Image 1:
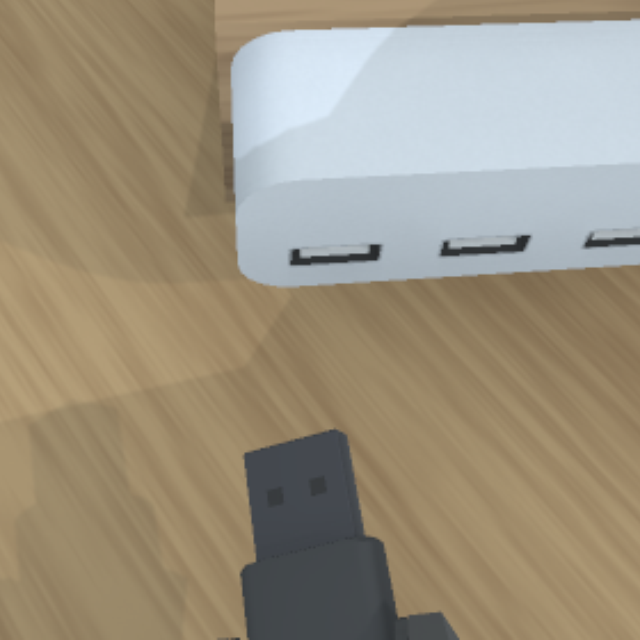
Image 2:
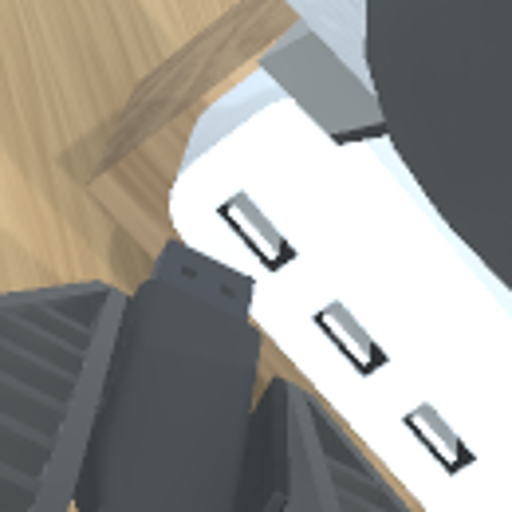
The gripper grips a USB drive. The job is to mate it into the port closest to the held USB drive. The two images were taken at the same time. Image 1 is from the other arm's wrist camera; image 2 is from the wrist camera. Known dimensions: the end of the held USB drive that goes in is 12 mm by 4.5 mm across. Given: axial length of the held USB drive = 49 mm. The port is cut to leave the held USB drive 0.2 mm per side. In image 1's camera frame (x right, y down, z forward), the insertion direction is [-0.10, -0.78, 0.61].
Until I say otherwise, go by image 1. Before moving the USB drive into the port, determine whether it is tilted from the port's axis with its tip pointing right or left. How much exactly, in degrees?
5° left
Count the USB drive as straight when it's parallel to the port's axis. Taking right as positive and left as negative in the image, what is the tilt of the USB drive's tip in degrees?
-5°
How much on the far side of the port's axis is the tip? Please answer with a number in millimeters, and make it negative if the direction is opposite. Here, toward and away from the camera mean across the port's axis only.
-1.0
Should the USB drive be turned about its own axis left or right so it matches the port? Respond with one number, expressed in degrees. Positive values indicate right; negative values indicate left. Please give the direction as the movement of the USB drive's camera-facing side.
22
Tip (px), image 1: (295, 443)
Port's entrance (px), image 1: (335, 254)
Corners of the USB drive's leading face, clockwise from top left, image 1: (242, 453), (336, 427), (347, 433), (256, 457)
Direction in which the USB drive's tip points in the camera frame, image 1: [-0.19, -0.83, 0.53]
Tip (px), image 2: (205, 270)
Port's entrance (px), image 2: (257, 232)
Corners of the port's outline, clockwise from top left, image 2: (215, 209), (242, 190), (298, 254), (272, 273)
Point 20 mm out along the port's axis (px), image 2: (243, 296)
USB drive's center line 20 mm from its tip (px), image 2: (184, 365)
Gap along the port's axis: 25.0 mm
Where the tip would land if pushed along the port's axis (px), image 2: (226, 192)
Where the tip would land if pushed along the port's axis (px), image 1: (283, 256)
